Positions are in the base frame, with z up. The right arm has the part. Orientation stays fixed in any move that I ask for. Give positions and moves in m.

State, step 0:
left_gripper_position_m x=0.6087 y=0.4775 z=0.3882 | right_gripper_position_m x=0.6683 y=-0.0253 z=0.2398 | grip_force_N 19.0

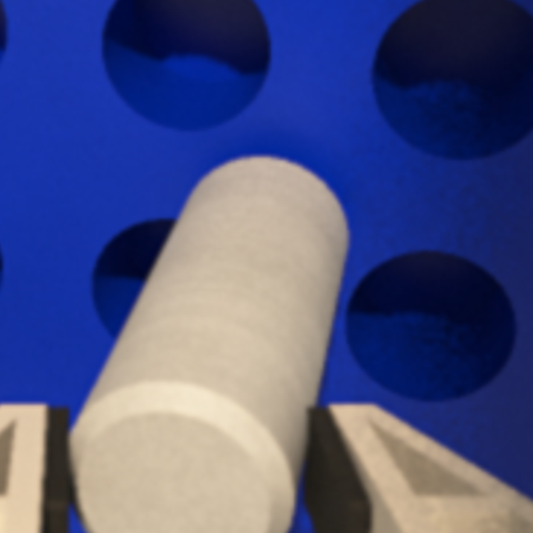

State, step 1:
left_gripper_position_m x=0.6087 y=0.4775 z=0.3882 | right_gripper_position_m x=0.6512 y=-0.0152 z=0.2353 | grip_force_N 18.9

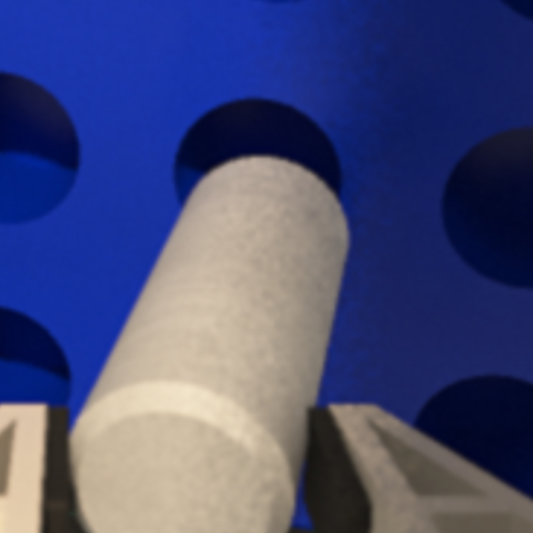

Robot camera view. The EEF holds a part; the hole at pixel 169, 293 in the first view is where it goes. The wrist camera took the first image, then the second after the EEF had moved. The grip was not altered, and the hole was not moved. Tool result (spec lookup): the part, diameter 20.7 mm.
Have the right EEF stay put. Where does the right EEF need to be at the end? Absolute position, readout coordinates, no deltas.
x=0.6512 y=-0.0152 z=0.2353
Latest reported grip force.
18.9 N
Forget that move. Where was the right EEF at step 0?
x=0.6683 y=-0.0253 z=0.2398
